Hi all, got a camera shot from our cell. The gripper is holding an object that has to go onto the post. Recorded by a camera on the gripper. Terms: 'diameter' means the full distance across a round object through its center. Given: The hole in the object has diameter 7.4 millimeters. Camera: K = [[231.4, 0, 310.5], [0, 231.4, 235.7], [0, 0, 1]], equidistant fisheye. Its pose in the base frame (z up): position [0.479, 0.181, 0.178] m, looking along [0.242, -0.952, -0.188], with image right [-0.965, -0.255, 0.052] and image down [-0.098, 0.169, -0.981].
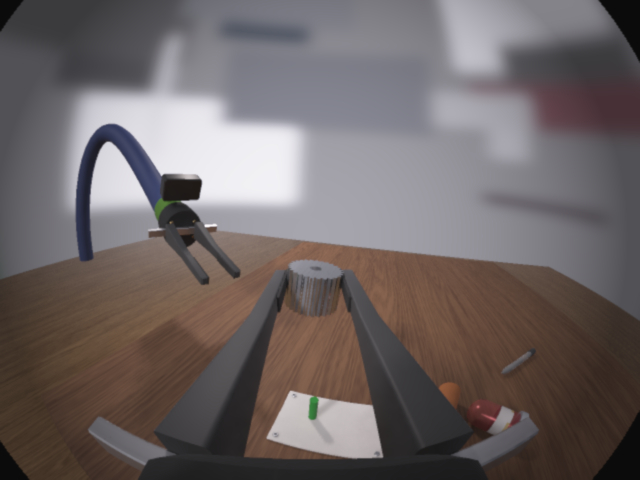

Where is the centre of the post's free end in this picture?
[314, 399]
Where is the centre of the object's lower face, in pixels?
[310, 303]
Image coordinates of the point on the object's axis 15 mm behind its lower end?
[314, 281]
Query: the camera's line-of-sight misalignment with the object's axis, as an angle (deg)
62.3
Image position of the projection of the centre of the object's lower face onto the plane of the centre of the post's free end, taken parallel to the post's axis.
[305, 393]
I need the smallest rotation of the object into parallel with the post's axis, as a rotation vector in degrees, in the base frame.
[-1, 4, 0]
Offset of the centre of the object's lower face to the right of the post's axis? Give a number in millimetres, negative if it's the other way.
-7.3
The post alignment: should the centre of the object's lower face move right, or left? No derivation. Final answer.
right
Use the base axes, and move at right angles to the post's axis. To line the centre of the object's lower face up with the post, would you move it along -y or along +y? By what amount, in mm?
4.4 mm +y
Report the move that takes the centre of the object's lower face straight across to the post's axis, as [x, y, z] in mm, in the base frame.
[-8.4, 4.4, 0.0]
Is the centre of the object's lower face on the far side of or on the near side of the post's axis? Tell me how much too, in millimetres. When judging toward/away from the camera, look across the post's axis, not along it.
6.0 mm to the far side
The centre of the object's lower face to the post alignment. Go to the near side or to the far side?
near side
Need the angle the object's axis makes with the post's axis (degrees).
4.5
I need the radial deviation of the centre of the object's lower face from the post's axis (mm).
9.5
